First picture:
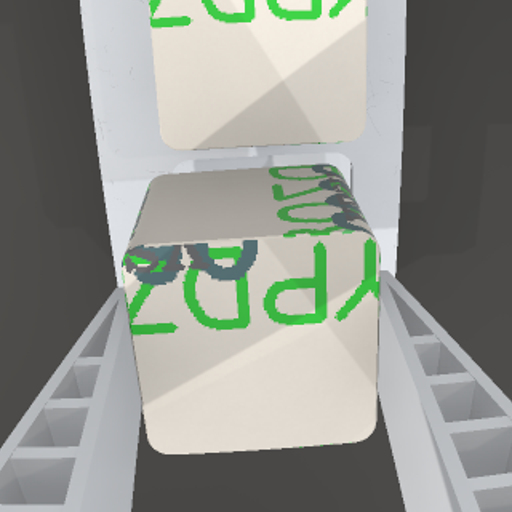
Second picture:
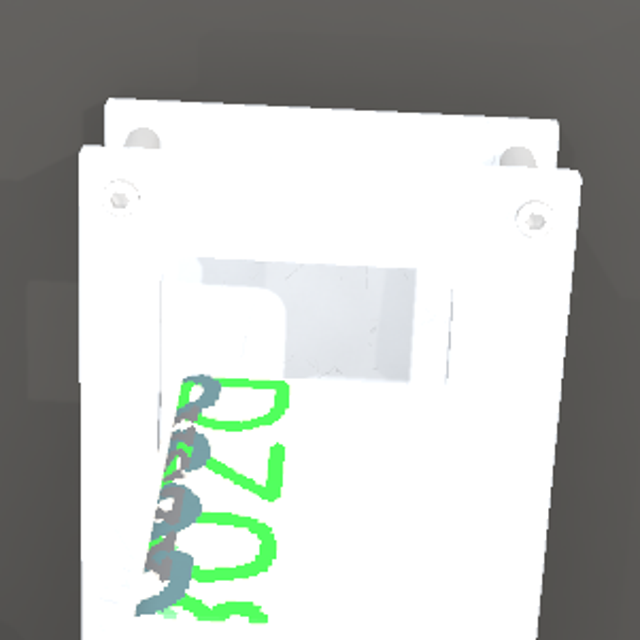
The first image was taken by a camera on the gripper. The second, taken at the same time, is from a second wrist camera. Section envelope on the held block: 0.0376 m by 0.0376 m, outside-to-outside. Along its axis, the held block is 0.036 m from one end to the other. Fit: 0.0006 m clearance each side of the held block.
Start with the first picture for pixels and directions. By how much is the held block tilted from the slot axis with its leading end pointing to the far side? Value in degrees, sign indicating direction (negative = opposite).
6
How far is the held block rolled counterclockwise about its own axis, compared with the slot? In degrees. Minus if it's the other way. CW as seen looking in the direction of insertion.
1
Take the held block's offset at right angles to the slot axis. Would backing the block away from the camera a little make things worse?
No
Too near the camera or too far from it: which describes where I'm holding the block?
Too near the camera.
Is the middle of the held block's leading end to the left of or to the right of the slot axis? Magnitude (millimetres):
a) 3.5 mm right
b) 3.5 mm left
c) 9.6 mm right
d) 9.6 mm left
b
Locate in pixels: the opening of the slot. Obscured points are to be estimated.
[265, 237]
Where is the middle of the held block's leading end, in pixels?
[250, 260]
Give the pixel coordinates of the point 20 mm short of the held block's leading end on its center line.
[253, 305]
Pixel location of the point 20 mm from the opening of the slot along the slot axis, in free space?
[270, 284]
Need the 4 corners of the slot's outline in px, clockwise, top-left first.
[169, 161], [353, 151], [349, 306], [185, 315]
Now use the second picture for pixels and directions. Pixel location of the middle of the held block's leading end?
[324, 506]
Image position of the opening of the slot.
[301, 394]
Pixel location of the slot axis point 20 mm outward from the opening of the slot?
[295, 484]
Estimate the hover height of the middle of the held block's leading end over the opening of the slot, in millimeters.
17.7
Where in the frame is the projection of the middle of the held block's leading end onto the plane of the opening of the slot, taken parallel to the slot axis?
[327, 425]
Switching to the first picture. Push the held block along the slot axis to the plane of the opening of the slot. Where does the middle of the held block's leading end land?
[247, 220]
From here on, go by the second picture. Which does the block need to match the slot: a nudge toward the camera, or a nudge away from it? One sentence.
It needs a nudge toward the camera.
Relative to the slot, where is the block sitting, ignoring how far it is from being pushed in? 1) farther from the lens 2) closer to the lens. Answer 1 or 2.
1
